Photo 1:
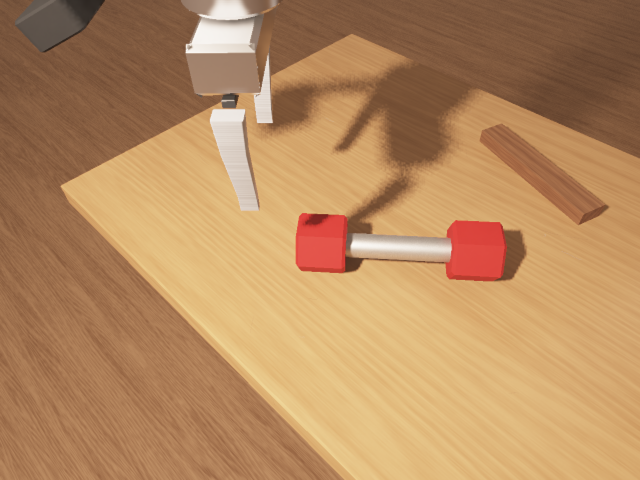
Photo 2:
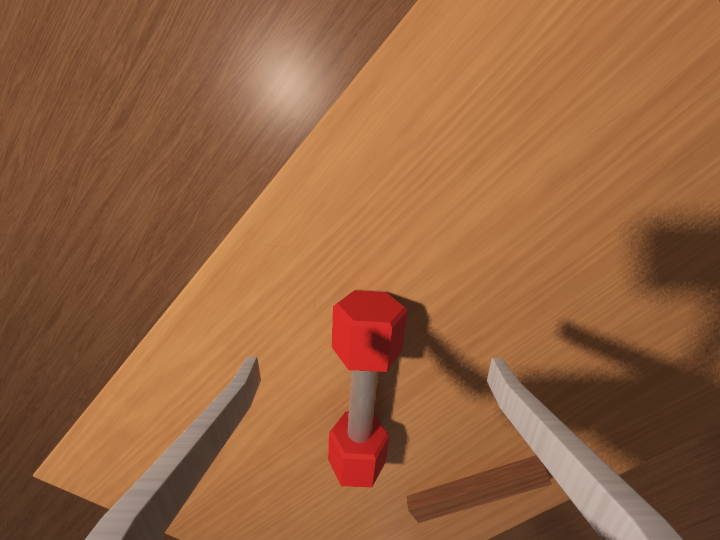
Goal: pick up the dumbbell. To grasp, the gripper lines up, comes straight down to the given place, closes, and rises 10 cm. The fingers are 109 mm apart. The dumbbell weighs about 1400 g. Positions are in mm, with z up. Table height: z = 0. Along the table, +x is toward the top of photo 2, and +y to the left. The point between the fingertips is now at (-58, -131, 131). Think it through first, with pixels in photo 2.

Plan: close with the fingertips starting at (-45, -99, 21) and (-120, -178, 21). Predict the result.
Open fingertips: (327, 255) and (422, 335)
Their height above the table: 21 mm
Way in: clear.
The fingers overlap it by 32 mm from their tips.
They meet a corner or a slope.
That's too steep for friction to hold.
Answer: It slips out as the fingers close.
